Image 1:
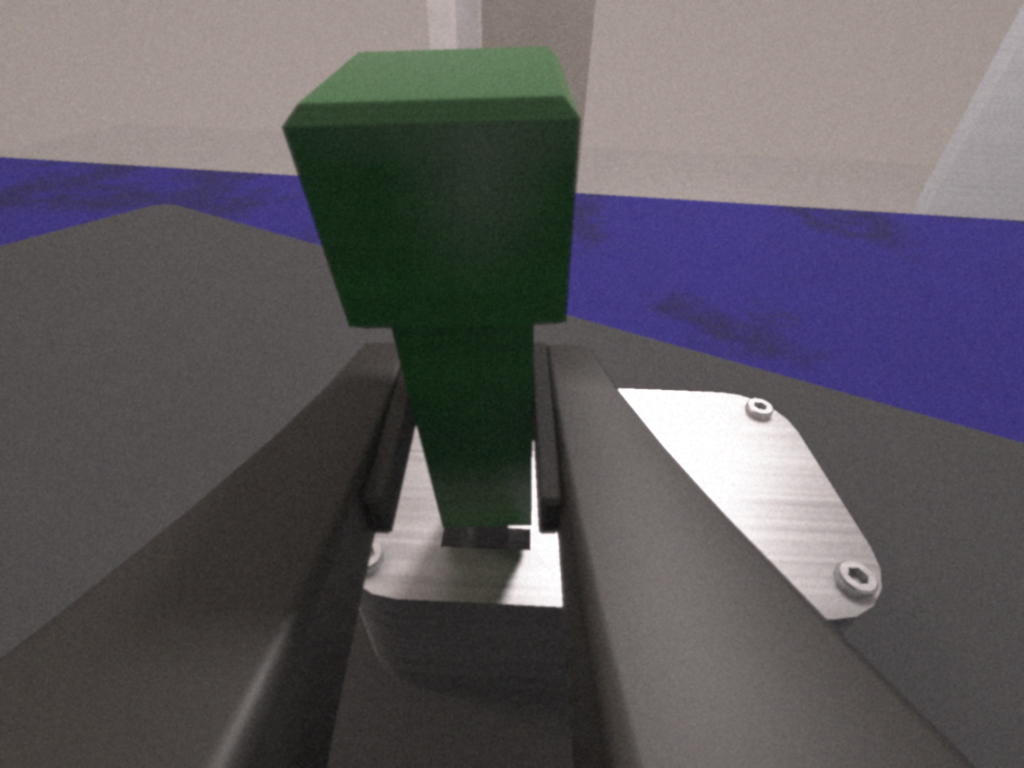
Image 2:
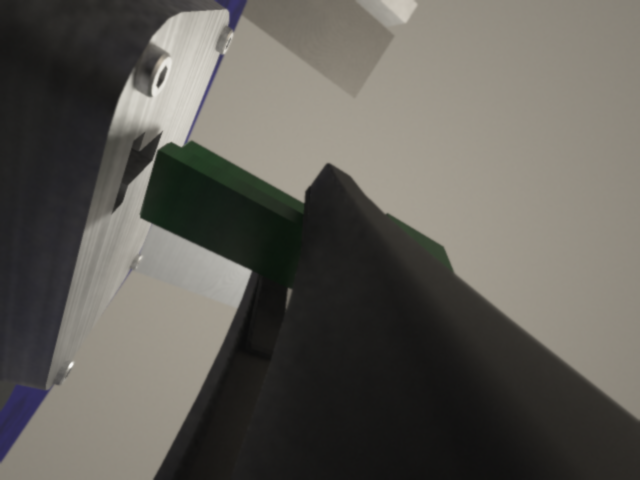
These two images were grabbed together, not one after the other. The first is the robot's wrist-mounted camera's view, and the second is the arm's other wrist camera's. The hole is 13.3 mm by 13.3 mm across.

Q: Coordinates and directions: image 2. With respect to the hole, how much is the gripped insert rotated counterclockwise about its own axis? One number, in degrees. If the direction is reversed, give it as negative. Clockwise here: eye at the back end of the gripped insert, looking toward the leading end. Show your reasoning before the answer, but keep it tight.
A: Across its leading end, its midline runs from (158, 195) to (177, 135)
Matched to the hole, that would run from (158, 196) to (178, 135)
So it's rolled about 2° counterclockwise
Answer: 2
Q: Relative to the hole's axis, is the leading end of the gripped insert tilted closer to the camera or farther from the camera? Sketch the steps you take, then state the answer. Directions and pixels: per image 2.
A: If it were straight, the gripped insert would be seen about 82° from end-on
It's seen about 76° from end-on
Its back end leans 82 - 76 = 6° closer to the camera, so its leading end points farther from the camera
Answer: Farther
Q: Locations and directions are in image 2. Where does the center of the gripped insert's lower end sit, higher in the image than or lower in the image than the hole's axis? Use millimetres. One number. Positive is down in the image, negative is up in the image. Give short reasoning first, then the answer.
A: Leading end at (167, 167), hole at (141, 161)
Gap along the axis ≈ 3.4 mm
Pushed straight in, it lands at (145, 156)
Its miss has a component of 5.9 px up in the image
Scale that way ≈ 6.38 px/mm
Offset = 5.9 / 6.38 = 0.9 mm
Answer: -0.9
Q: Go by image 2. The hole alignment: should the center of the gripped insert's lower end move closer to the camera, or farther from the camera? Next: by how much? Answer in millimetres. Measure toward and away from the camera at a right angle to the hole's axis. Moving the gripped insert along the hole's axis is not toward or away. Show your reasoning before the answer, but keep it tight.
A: Image 2: leading end at (167, 167), hole at (141, 161)
Image 1: leading end at (488, 489), hole at (489, 511)
Let g be the gap along the axis, d the offset away from image 2's camera, and s the offset downward in image 2
s ≈ -0.9 mm
In image 2 it looks 3.5 mm out along the axis: 0.98 g + 0.19 d = 3.5
In image 1 it looks 0.0 mm across the axis (right is positive): 0.62 d + 0.78 s = 0.0
Solving: g = 3.4 mm, d = 1.1 mm
Answer: Closer, 1.1 mm
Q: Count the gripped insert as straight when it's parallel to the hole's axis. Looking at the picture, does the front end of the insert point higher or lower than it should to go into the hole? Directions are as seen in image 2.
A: higher
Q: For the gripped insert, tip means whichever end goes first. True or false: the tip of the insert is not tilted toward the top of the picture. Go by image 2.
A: False
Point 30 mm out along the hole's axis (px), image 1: (485, 353)
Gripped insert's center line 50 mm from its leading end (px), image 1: (451, 144)
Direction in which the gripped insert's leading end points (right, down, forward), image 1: [0.03, 0.71, 0.70]
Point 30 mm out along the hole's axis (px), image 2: (306, 241)
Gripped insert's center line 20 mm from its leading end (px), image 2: (276, 225)
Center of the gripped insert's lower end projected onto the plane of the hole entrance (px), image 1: (489, 503)
